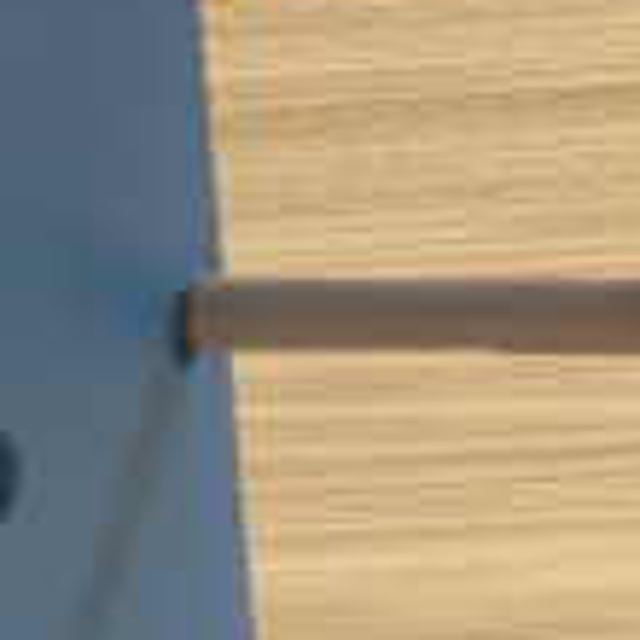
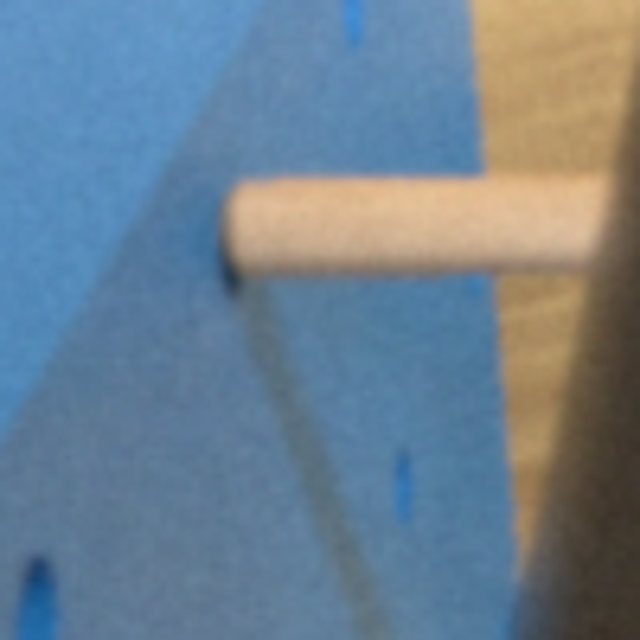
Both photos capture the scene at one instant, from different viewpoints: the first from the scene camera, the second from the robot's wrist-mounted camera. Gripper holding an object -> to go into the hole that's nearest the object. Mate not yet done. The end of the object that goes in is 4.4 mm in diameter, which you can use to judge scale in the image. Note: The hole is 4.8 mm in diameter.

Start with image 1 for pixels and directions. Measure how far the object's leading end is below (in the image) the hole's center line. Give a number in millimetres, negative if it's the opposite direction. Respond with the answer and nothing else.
-1
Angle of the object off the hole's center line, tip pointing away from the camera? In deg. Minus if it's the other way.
0
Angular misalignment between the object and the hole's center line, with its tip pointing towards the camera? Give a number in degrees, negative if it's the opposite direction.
0
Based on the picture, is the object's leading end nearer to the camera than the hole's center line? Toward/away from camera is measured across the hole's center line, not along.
no
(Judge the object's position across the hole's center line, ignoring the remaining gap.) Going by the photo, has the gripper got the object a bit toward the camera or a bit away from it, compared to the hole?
A bit away from the camera, 1 mm.
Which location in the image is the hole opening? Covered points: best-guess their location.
[185, 328]
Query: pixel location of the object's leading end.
[192, 314]
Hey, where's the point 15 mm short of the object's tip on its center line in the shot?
[441, 314]
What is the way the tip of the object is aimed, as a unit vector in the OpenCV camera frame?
[-0.96, -0.02, 0.28]
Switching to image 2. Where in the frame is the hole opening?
[231, 246]
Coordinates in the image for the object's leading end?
[229, 230]
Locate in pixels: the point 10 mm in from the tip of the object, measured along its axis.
[455, 227]
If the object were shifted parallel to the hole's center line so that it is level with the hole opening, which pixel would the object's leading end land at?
[226, 230]
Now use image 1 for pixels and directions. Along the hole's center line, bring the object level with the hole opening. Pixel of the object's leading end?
[189, 314]
